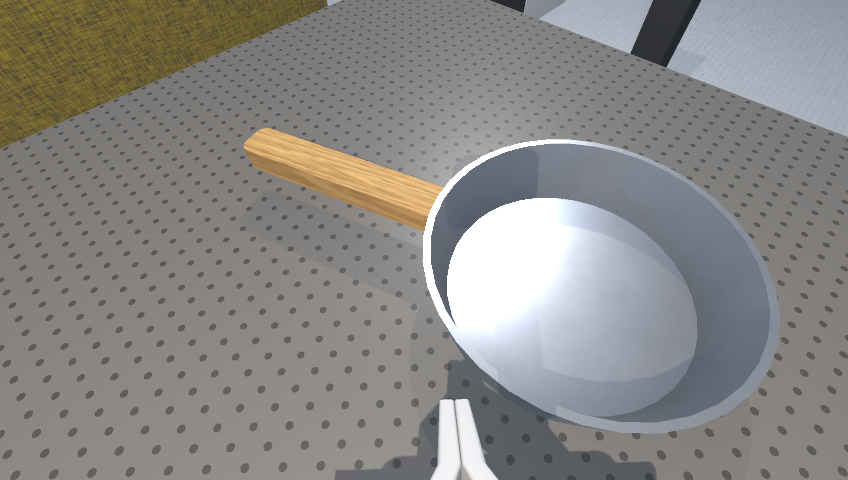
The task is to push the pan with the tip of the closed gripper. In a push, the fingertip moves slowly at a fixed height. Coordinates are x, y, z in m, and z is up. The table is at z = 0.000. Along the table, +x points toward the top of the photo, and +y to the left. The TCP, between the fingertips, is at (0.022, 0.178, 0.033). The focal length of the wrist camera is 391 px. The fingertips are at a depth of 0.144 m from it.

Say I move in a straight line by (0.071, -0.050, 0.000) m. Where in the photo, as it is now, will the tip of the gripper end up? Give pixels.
(552, 256)

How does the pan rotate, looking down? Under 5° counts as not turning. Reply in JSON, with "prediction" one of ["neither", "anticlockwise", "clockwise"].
{"prediction": "neither"}
